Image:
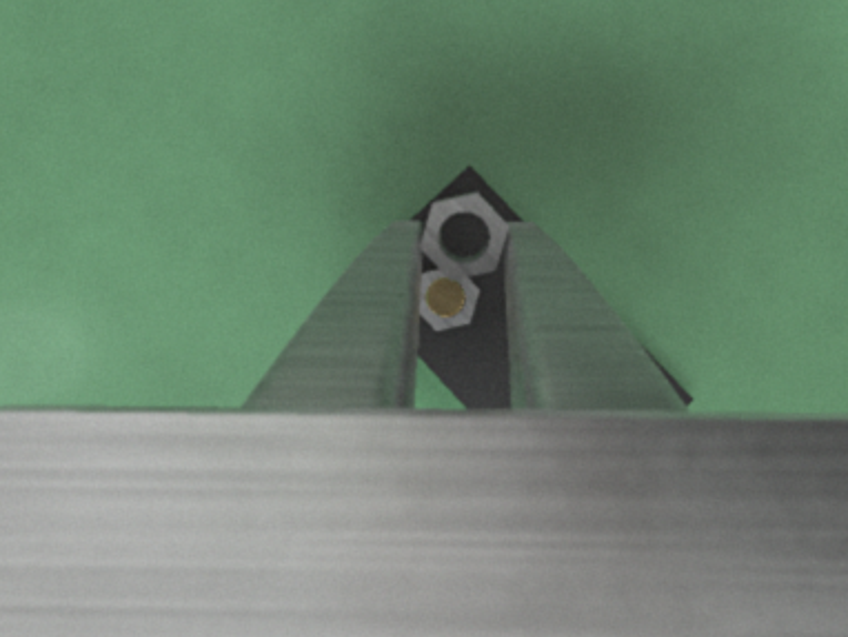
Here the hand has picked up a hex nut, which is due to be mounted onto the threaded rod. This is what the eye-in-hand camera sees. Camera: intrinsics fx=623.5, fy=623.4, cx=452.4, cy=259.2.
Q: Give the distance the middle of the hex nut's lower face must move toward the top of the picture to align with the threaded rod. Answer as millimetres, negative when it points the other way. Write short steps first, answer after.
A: Leading end at (464, 233), threaded rod at (445, 297)
Gap along the axis ≈ 20.7 mm
Pushed straight on, it lands at (463, 243)
Its miss has a component of 54.0 px toward the top of the picture
Scale that way ≈ 4.04 px/mm
Offset = 54.0 / 4.04 = 13.4 mm
So: -13.4
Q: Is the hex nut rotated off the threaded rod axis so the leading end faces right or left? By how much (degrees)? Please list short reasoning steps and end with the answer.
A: Leading end at (464, 233)
10 mm back along its center line: (464, 238)
If it were straight, that would be at (465, 226)
The difference has a component of 0.9 px left
At about 5.02 px/mm, that's 0.9 / 5.02 = 0.2 mm
Its tail end leans asin(0.2 / 10) = 1° that way, so its leading end points right
So: Right, 1°
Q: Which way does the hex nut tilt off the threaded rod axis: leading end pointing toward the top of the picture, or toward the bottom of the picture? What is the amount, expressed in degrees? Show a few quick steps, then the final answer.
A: Leading end at (464, 233)
10 mm back along its center line: (464, 238)
If it were straight, that would be at (465, 226)
The difference has a component of 11.2 px toward the bottom of the picture
At about 4.99 px/mm, that's 11.2 / 4.99 = 2.2 mm
Its tail end leans asin(2.2 / 10) = 13° that way, so its leading end points toward the top of the picture
So: Up, 13°
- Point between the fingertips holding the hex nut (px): (463, 228)
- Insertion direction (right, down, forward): [0.01, 0.08, 1.00]
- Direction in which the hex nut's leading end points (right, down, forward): [0.03, -0.15, 0.99]
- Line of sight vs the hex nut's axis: 6°
